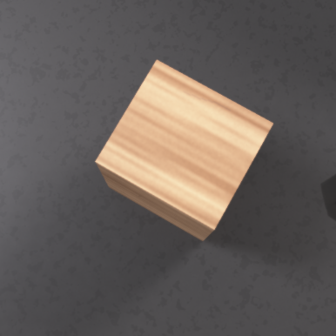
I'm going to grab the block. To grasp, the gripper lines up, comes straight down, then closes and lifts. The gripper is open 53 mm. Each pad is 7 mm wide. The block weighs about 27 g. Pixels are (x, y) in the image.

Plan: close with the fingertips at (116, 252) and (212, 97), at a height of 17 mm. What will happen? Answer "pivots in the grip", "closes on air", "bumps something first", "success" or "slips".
success
